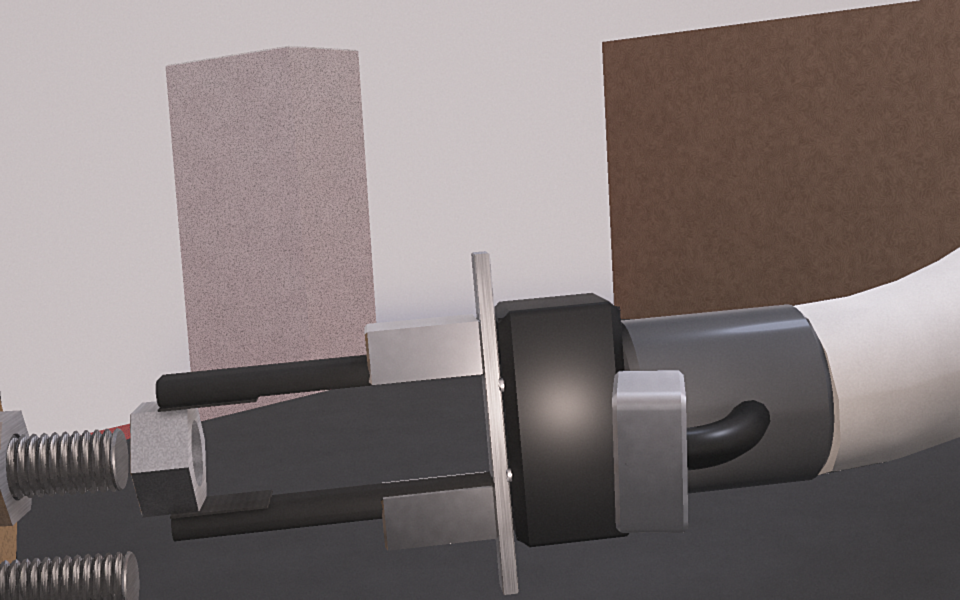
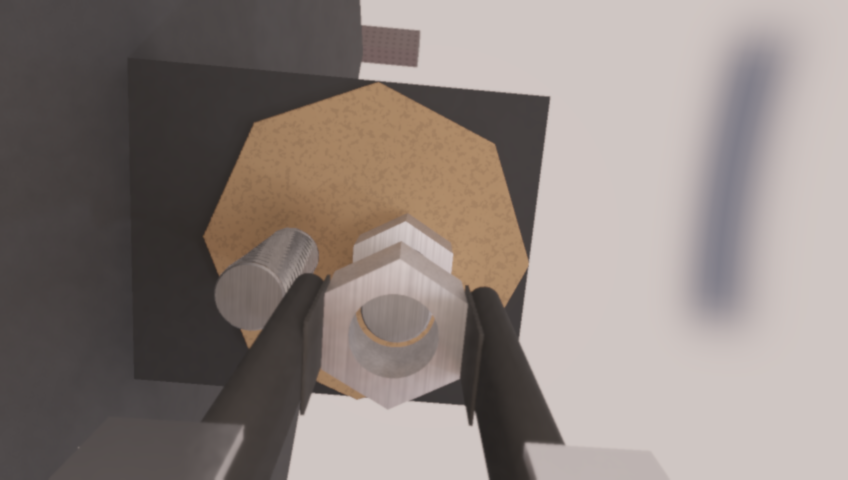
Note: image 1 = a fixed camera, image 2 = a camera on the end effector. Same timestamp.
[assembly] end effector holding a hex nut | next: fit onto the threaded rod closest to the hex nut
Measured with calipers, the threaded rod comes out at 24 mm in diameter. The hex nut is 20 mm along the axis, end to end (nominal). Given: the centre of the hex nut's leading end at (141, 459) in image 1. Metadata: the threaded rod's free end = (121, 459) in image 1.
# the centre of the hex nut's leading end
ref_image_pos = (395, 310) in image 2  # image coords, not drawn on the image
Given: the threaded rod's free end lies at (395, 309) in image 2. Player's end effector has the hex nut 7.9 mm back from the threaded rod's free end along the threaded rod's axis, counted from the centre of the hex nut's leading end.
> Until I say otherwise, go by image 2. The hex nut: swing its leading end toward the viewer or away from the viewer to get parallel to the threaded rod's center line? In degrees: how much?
1.4° away
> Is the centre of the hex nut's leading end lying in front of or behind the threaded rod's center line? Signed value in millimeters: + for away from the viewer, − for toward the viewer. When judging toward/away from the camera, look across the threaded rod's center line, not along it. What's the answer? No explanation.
-2.7
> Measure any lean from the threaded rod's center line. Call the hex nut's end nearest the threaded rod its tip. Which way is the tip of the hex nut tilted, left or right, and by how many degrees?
Left, 1.7 degrees
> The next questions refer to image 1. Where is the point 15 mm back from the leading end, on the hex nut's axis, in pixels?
(182, 454)
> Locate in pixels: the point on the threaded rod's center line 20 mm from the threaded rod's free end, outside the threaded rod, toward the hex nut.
(176, 455)
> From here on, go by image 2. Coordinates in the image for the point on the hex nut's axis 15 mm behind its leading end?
(394, 329)
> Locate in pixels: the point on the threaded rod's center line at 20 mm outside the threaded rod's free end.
(392, 332)
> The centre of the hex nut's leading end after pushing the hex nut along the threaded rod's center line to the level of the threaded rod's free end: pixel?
(397, 301)
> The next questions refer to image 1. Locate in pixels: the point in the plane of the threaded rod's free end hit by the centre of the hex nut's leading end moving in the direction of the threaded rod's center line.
(120, 460)
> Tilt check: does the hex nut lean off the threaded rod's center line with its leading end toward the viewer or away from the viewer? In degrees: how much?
1.2° toward
